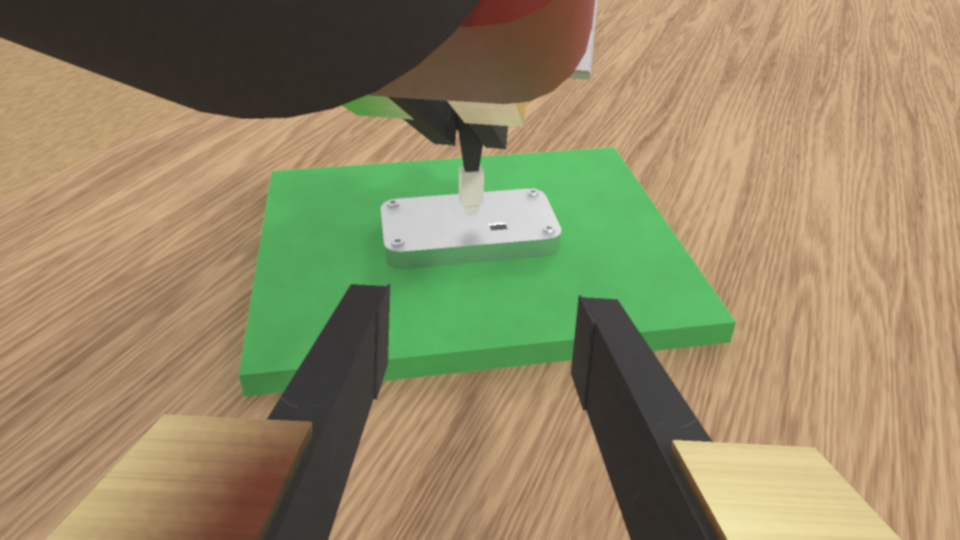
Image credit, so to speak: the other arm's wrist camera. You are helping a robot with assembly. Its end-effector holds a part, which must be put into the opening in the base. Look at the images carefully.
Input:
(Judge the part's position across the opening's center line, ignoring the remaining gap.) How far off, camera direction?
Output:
1.3 mm too far from the camera.
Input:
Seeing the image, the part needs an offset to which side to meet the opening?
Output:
The right
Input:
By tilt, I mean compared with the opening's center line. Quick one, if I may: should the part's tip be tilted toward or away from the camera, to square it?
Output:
Away
